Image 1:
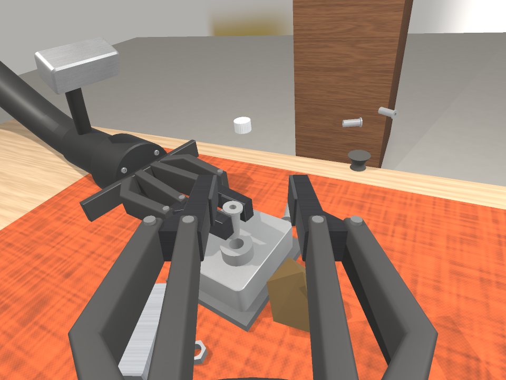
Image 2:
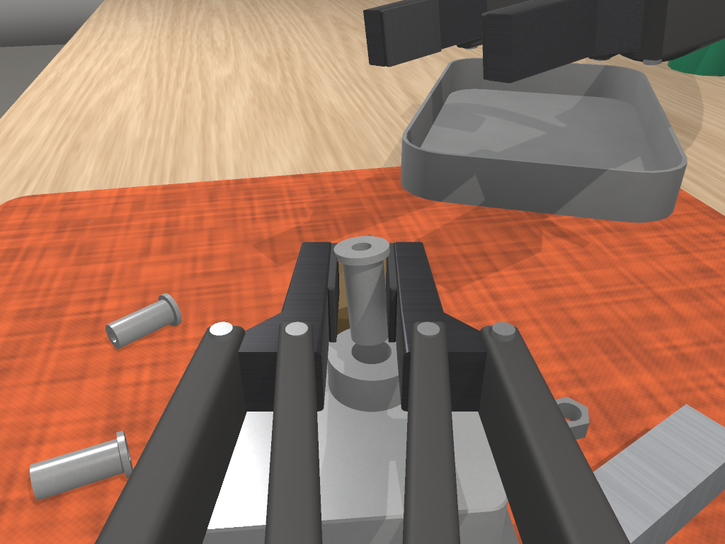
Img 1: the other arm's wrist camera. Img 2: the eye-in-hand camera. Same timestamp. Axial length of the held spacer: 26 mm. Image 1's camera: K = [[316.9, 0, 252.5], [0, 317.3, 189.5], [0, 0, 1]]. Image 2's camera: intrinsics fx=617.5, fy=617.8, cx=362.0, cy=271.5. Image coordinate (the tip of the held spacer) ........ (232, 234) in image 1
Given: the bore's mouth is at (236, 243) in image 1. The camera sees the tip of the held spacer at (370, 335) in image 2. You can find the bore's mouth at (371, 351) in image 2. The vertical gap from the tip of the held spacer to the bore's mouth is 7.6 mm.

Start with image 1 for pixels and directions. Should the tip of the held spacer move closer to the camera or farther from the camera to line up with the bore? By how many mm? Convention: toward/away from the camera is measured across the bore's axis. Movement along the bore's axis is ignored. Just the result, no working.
closer, 2.3 mm
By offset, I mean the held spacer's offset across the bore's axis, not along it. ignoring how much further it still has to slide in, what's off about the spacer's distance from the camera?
it's too far
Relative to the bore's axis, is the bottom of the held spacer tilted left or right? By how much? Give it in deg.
left, 8°
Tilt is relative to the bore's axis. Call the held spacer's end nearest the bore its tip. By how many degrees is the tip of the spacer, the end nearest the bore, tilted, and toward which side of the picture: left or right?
8° to the left
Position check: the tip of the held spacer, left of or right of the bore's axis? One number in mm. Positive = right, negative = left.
-1.5
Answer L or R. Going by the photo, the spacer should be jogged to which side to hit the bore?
R
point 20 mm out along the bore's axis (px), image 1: (232, 223)
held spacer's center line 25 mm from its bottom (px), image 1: (232, 208)
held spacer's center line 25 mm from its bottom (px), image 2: (362, 251)
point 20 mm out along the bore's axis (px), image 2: (372, 291)
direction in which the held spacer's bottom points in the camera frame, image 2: [0.09, 0.90, 0.43]
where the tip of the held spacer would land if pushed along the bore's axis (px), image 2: (370, 357)
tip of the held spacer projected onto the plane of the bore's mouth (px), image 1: (233, 241)
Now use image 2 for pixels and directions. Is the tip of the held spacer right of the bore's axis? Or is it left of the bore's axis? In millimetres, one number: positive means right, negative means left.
-0.4
